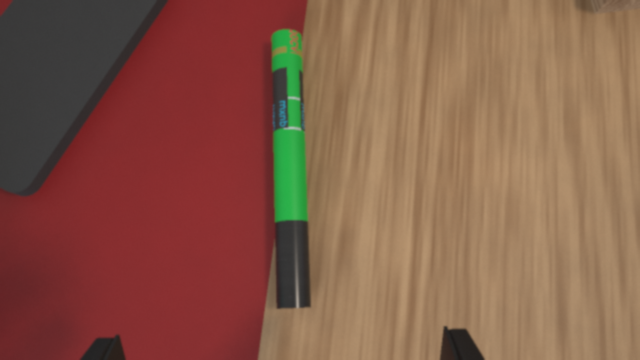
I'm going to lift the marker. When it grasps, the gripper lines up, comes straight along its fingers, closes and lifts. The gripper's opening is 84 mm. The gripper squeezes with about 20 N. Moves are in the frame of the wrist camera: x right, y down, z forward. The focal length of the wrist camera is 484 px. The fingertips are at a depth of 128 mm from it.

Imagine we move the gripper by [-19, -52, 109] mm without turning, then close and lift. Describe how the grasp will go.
It's held firmly, and lifts cleanly.

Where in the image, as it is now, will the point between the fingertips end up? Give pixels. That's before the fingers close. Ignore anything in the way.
[260, 165]

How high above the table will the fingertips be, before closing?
12 mm
